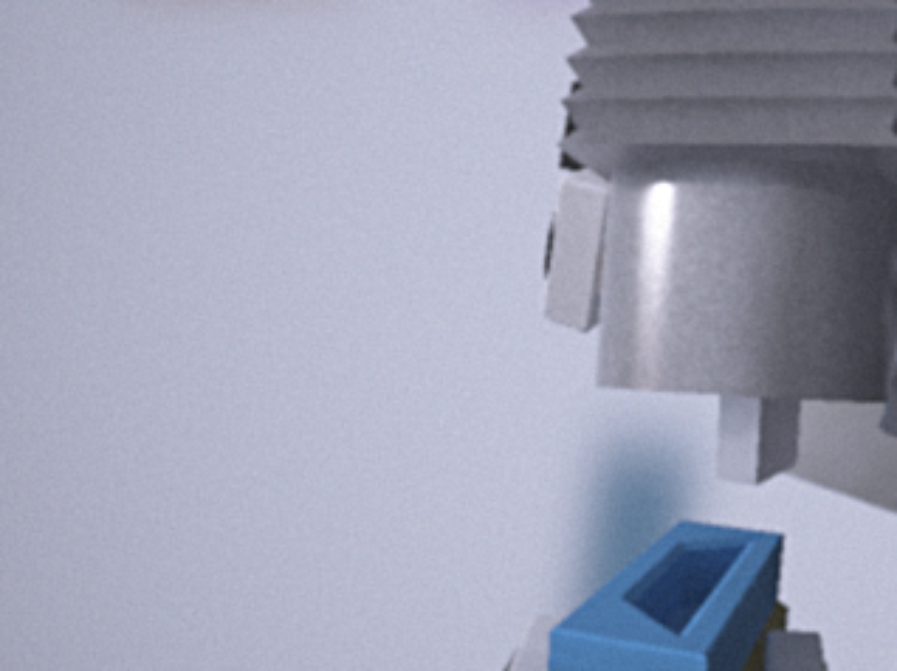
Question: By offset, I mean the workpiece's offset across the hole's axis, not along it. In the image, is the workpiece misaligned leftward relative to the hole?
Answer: No
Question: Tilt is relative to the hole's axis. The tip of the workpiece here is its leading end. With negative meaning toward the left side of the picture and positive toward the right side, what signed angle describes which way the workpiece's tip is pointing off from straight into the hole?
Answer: +2°
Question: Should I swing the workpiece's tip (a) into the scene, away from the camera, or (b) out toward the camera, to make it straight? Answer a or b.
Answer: a
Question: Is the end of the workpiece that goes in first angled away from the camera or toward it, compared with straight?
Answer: toward
